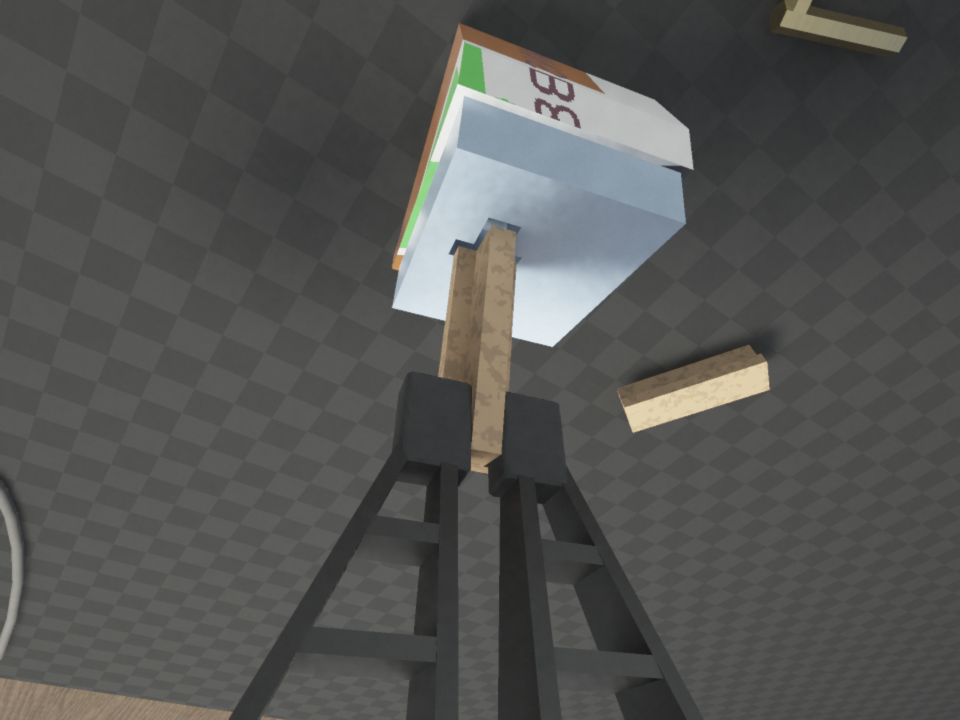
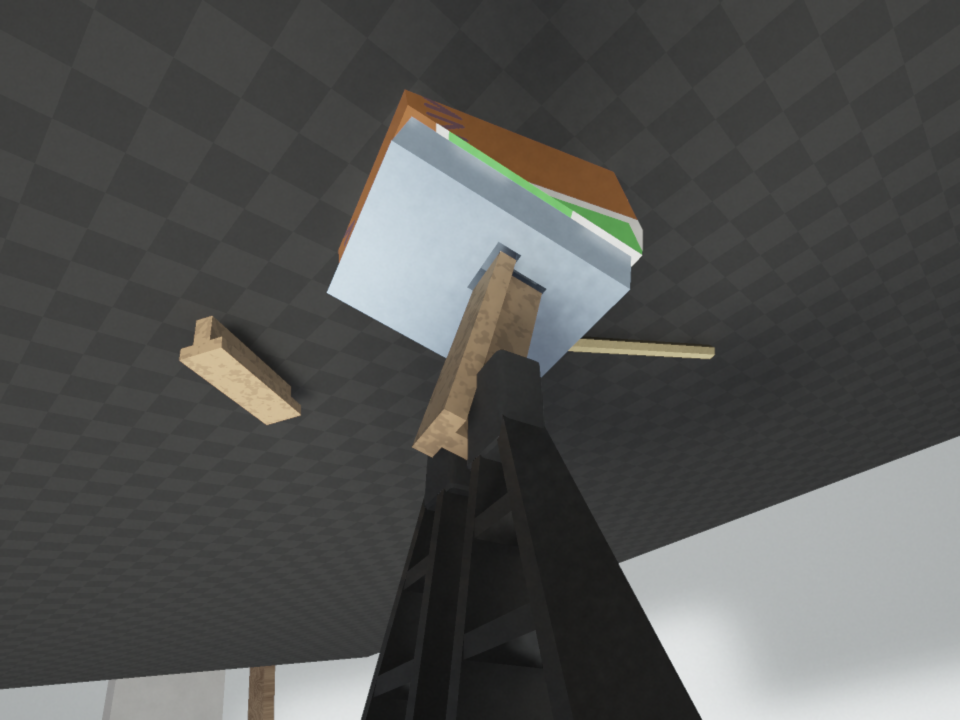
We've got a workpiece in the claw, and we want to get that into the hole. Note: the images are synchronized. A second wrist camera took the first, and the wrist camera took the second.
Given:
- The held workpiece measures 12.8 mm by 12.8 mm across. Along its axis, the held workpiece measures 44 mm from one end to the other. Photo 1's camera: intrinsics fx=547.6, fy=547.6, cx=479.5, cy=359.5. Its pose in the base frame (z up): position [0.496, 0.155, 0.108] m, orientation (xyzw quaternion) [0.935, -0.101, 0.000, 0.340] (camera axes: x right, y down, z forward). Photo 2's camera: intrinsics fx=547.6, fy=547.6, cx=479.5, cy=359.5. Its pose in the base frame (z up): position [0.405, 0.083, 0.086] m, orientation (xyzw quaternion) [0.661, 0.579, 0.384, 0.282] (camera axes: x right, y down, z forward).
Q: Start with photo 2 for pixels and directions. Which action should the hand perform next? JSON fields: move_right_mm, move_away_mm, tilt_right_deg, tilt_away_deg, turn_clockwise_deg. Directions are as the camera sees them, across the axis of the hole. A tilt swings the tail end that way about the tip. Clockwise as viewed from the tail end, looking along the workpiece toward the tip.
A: {"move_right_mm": -0.4, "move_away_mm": -0.1, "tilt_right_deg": 0, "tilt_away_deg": 0, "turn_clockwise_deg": 0}
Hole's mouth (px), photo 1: (492, 243)
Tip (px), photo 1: (492, 247)
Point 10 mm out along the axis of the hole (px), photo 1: (488, 285)
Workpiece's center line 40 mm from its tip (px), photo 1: (475, 437)
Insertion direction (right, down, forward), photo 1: [0.08, -0.90, 0.43]
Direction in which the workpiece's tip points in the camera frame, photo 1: [0.08, -0.90, 0.43]
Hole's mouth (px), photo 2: (510, 282)
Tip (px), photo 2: (511, 286)
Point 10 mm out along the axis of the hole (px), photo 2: (501, 310)
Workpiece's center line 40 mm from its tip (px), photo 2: (468, 427)
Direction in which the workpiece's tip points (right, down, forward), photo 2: [0.22, -0.68, 0.70]
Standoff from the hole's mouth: 1 mm
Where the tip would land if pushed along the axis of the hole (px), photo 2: (512, 283)
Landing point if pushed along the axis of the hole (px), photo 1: (492, 242)
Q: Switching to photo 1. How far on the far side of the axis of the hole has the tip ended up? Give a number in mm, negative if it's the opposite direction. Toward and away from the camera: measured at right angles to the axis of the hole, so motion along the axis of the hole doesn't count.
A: 0
